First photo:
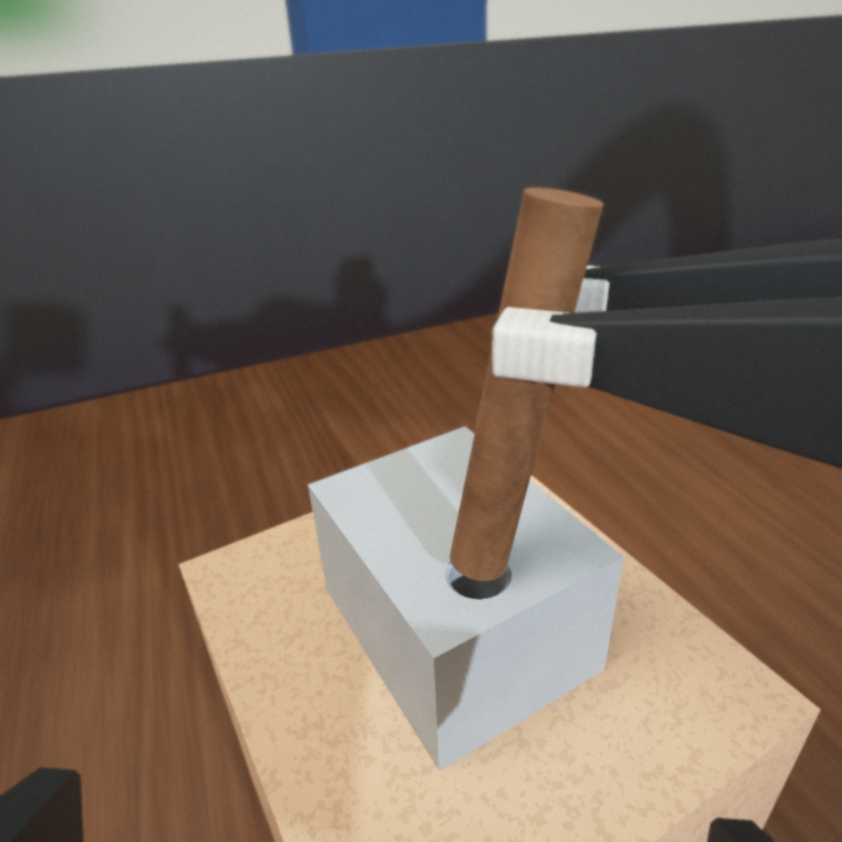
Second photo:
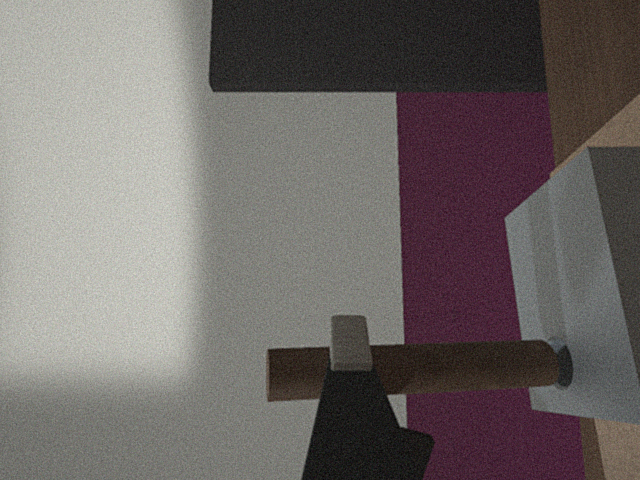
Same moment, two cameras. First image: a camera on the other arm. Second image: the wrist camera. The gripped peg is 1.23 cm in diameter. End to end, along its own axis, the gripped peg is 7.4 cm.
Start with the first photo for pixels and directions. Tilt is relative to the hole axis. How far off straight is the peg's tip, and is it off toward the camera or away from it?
4°, toward the camera
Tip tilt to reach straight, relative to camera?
4° away from the camera.
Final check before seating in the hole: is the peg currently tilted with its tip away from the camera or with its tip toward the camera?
It is tilted with its tip 4° toward the camera.
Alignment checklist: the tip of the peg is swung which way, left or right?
left
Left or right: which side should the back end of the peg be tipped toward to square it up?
Left
